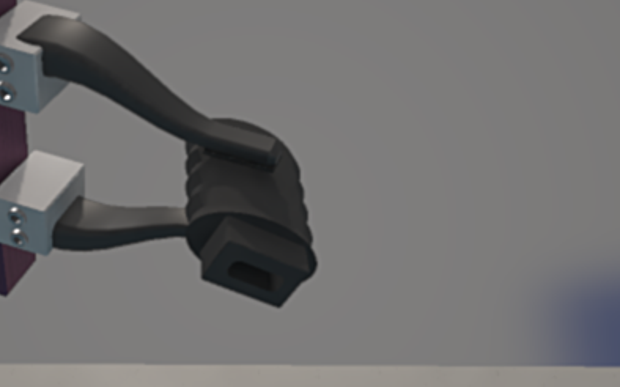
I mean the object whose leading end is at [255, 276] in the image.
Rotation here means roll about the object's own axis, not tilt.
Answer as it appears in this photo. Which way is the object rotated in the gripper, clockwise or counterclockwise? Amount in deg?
clockwise, 24°
